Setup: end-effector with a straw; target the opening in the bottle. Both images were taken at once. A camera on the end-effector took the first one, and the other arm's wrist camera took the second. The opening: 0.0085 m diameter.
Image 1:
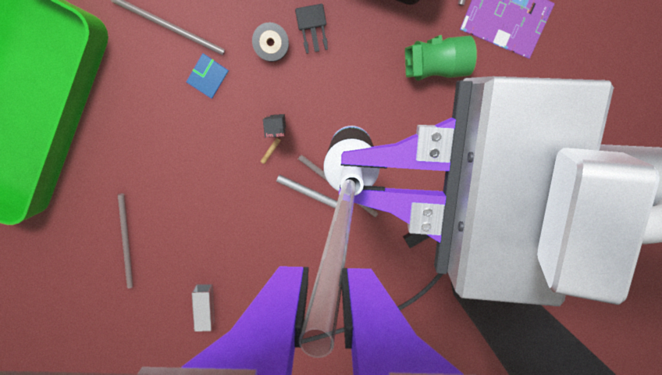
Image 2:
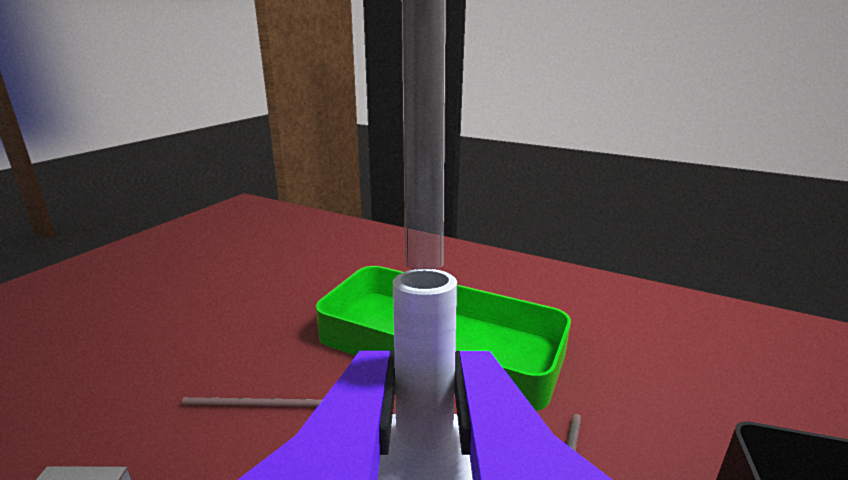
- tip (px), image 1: (348,186)
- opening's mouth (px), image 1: (351,185)
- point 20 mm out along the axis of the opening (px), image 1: (352,197)
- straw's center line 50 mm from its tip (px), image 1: (341,223)
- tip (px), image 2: (424,264)
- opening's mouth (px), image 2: (424,279)
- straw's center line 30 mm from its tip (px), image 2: (423,84)
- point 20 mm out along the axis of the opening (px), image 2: (424,163)
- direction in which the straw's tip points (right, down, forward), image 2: [0.00, 0.97, 0.25]
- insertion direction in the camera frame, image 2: [0.00, 0.95, 0.30]
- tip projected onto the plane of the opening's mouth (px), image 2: (424,276)
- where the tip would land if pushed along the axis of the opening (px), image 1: (348,185)
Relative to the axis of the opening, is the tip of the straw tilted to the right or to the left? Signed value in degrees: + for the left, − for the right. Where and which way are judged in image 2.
0
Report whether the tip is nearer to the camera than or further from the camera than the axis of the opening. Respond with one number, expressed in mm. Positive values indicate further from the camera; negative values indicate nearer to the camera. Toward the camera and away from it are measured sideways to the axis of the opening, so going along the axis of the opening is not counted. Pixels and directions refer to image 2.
1.5
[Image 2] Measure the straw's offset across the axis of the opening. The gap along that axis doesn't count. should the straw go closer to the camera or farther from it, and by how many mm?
closer to the camera, 1.5 mm
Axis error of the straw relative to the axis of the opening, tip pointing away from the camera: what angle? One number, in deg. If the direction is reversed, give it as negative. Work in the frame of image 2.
-3
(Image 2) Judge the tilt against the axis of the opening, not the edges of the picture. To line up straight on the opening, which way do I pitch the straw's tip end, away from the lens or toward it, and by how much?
Away from the lens, 3°
